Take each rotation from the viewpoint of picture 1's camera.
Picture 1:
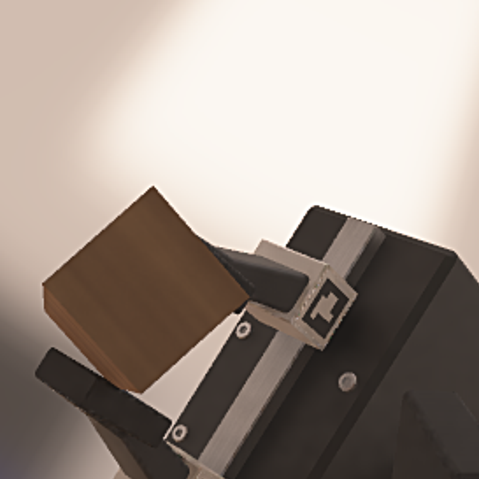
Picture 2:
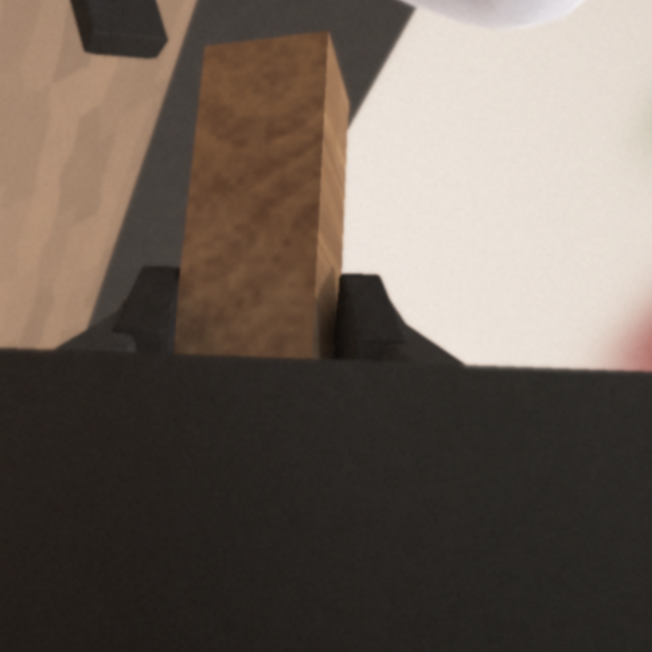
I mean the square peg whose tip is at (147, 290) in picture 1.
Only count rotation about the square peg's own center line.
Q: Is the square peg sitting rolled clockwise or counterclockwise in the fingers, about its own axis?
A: Clockwise

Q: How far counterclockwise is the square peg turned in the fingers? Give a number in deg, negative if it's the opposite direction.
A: -16.4

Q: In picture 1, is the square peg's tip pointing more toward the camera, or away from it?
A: Toward
